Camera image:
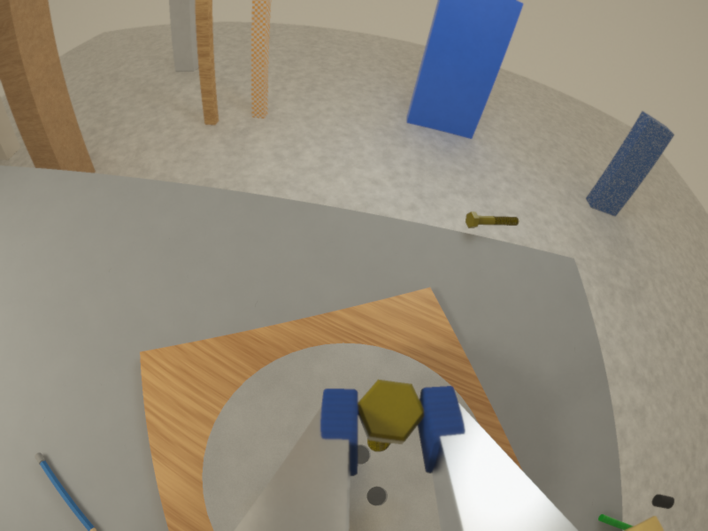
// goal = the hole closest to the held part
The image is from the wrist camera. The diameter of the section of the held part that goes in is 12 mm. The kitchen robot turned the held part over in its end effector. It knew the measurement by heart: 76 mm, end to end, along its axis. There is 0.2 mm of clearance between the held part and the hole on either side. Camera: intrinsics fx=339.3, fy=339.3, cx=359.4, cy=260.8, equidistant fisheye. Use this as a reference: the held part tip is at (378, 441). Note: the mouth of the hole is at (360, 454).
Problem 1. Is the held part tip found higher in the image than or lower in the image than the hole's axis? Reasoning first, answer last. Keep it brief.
Tip at (378, 441), hole at (360, 454)
Gap along the axis ≈ 36.2 mm
Pushed straight in, it lands at (366, 448)
Its miss has a component of 5.6 px toward the top of the picture
Scale that way ≈ 1.57 px/mm
Offset = 5.6 / 1.57 = 3.6 mm
=> Higher
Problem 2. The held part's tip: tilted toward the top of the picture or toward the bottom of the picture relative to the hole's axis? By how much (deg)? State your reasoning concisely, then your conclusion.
Tip at (378, 441)
50 mm back along its center line: (385, 424)
If it were straight, that would be at (405, 422)
The difference has a component of 0.9 px toward the bottom of the picture
At about 2.54 px/mm, that's 0.9 / 2.54 = 0.4 mm
Its rear end leans asin(0.4 / 50) = 0° that way
=> 0°
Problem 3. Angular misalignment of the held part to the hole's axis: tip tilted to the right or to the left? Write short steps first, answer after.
Tip at (378, 441)
50 mm back along its center line: (385, 424)
If it were straight, that would be at (405, 422)
The difference has a component of 19.9 px to the left
At about 2.6 px/mm, that's 19.9 / 2.6 = 7.7 mm
Its rear end leans asin(7.7 / 50) = 9° that way, so its tip points to the right
=> Right
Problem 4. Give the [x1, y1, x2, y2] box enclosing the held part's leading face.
[367, 430, 389, 451]
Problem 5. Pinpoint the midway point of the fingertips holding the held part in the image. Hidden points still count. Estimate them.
(388, 406)
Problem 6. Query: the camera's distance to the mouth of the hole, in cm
21.4 cm
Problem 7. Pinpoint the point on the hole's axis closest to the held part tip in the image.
(371, 447)
